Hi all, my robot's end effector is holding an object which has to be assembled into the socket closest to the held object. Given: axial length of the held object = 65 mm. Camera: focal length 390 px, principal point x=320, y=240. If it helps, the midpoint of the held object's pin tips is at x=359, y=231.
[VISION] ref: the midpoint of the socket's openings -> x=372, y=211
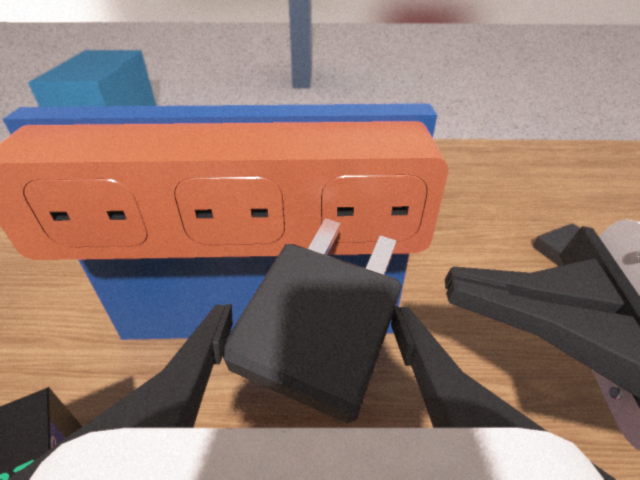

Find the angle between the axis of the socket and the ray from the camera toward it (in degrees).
37
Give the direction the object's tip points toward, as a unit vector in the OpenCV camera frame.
[0.39, -0.71, 0.59]
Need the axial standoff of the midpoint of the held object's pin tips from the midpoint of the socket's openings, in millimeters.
11
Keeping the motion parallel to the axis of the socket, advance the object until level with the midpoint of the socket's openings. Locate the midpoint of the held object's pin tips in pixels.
x=356, y=214
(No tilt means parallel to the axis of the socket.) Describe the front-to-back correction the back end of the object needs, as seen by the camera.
Leaning toward the camera
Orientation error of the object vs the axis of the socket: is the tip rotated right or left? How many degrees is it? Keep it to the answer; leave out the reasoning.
26° right
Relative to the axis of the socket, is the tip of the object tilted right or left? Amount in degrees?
26° right
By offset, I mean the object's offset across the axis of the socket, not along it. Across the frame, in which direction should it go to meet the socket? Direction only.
right
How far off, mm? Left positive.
6 mm
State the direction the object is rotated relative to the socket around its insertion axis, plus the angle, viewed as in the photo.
clockwise, 2°
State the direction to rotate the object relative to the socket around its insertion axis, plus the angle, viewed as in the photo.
counterclockwise, 2°
